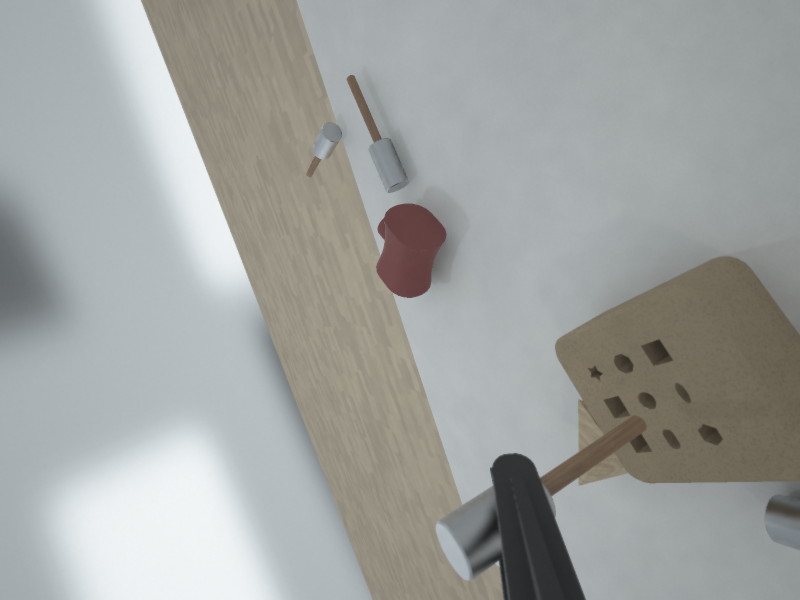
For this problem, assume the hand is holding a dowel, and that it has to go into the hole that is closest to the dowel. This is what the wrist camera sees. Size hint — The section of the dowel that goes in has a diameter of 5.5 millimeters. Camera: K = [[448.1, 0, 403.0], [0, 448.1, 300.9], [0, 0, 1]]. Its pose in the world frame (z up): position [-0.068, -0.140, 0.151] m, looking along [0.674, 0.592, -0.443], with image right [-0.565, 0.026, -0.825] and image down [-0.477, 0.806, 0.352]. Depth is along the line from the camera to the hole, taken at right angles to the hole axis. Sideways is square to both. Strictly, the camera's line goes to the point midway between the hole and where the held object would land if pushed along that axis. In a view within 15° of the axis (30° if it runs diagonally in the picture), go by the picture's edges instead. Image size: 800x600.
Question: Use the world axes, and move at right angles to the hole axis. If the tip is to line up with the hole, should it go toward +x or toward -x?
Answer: +x
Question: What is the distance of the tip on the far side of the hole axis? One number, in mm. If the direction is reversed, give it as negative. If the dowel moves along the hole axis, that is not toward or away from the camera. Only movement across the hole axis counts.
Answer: -2.0
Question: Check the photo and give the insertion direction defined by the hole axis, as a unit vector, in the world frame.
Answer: [0.00, 0.00, -1.00]
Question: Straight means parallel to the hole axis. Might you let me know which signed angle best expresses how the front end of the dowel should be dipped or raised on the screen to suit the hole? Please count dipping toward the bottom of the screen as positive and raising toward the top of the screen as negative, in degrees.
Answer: -3°
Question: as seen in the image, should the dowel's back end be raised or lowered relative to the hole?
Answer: it should be lowered.
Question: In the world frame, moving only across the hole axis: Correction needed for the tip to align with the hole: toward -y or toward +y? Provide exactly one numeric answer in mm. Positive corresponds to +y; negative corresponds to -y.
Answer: +0.8
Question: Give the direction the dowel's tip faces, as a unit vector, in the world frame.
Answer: [-0.05, 0.00, -1.00]
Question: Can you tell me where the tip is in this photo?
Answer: [639, 422]
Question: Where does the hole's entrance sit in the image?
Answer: [647, 400]
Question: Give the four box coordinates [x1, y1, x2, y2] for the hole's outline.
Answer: [638, 392, 656, 409]
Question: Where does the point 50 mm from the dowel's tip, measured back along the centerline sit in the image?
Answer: [522, 502]
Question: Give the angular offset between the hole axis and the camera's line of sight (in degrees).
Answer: 45°
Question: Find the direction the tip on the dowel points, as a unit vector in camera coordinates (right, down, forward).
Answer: [0.85, -0.33, 0.40]
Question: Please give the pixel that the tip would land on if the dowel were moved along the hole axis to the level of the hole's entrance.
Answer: [659, 407]
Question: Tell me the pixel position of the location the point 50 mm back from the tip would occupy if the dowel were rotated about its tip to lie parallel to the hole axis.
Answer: [530, 510]
